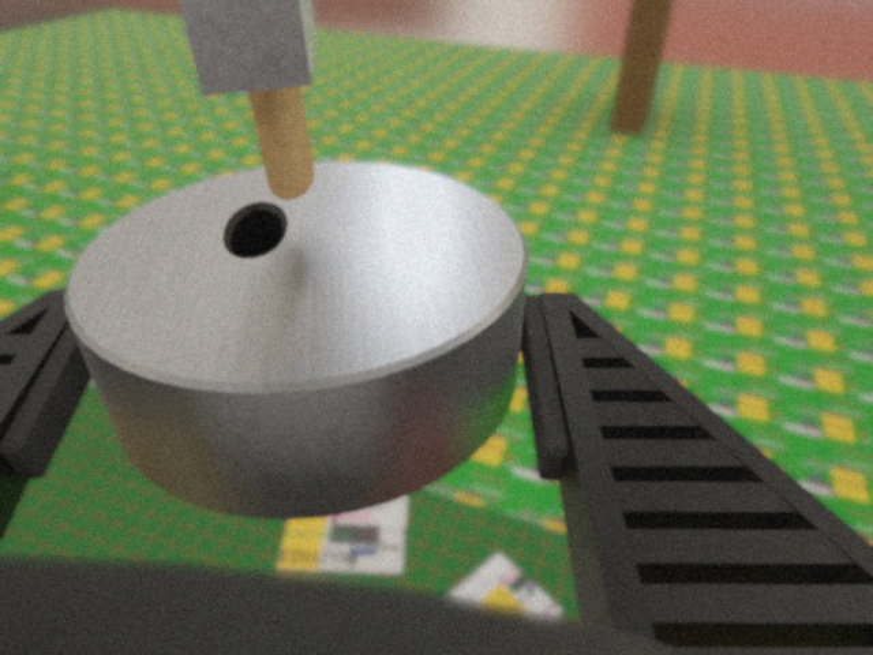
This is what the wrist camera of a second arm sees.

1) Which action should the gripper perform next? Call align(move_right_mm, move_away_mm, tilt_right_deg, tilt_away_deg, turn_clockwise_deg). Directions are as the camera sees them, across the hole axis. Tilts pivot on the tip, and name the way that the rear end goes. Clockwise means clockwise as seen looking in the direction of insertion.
align(-4.7, 0.0, 3, -1, 0)
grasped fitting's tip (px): (291, 178)
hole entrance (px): (255, 228)
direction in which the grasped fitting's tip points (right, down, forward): [0.06, 0.81, 0.58]
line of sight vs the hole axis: 64°
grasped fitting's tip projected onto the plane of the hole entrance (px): (298, 222)
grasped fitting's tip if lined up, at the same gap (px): (247, 183)
